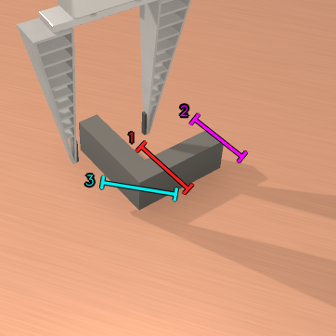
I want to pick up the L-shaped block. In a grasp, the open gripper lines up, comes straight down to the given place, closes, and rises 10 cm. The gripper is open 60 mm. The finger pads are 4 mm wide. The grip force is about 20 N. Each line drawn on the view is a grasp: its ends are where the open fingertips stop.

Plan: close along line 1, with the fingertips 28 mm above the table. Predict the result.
It's held firmly, and lifts cleanly.
